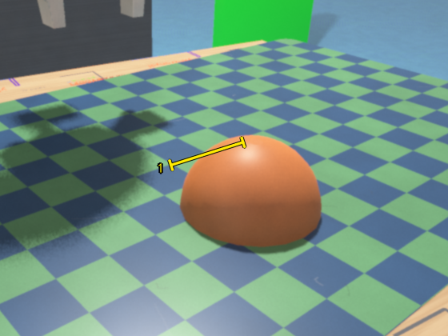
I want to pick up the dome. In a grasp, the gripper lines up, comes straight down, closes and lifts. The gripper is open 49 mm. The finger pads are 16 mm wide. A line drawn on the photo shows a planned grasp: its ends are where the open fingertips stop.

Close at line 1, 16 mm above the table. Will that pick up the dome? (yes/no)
no
